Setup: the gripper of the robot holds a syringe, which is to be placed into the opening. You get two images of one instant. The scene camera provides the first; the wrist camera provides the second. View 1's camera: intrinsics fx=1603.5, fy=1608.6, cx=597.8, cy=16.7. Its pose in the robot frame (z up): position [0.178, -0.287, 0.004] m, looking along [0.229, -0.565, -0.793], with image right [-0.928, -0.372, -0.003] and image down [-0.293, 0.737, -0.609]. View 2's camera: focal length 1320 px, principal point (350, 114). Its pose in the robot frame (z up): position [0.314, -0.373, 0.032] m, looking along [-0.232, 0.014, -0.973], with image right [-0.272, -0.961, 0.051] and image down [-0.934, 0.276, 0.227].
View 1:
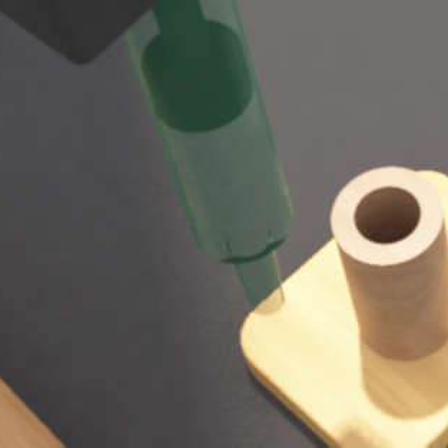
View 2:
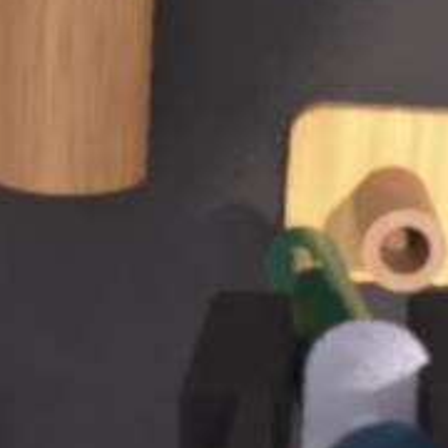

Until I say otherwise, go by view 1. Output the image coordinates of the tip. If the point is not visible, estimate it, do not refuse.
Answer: (267, 301)
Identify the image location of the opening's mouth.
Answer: (387, 215)
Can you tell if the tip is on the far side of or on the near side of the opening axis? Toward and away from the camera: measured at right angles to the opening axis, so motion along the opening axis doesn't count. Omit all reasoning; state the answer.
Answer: Near side
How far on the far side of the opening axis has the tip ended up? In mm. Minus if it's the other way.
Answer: -8
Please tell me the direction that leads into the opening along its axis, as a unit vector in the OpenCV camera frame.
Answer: [0.00, 0.61, 0.79]
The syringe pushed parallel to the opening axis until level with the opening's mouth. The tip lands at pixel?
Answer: (269, 306)
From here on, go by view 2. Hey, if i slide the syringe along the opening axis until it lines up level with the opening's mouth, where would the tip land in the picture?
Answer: (294, 236)
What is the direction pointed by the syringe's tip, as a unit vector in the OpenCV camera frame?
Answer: [-0.12, -0.14, 0.98]
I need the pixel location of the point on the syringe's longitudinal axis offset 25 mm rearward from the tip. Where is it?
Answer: (308, 278)
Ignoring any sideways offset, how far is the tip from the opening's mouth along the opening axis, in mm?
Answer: 1 mm
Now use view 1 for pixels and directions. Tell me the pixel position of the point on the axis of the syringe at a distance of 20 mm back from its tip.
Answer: (236, 199)
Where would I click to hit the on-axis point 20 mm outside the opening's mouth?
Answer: (368, 125)
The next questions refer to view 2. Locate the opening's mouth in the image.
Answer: (405, 250)
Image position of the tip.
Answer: (294, 238)
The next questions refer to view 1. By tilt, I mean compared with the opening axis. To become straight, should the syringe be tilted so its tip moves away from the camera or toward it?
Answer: It should be tilted so its tip moves away from the camera.
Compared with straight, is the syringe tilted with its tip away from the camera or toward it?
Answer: It's tilted with its tip toward the camera.
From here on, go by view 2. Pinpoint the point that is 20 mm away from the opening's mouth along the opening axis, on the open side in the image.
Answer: (417, 295)
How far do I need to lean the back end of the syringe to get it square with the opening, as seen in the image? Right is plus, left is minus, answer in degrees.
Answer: -5°
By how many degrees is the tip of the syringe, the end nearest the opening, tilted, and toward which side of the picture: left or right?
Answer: 5° to the left
